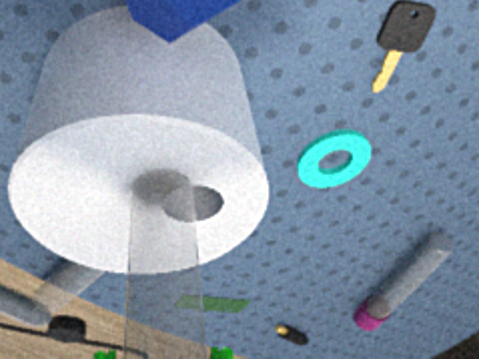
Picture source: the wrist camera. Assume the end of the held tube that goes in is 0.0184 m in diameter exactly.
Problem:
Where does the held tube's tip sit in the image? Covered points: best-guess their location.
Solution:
(161, 187)
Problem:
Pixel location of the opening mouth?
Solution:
(193, 204)
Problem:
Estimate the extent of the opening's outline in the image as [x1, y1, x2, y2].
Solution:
[162, 185, 223, 222]
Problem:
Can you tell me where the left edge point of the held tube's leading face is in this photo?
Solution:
(134, 188)
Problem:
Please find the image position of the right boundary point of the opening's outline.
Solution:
(224, 202)
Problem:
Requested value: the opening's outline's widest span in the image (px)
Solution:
62
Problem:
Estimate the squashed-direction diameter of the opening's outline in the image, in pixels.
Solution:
36
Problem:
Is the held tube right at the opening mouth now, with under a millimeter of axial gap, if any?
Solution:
yes
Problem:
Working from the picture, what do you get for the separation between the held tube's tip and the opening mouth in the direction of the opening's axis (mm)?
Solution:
0
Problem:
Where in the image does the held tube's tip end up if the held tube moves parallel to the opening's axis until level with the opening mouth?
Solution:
(161, 186)
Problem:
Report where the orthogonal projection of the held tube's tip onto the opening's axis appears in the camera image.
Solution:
(193, 205)
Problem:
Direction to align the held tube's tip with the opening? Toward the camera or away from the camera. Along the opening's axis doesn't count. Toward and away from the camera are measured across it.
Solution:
away
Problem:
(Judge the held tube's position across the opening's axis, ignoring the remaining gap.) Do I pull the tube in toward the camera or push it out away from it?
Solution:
Push it out away from the camera, 10 mm.
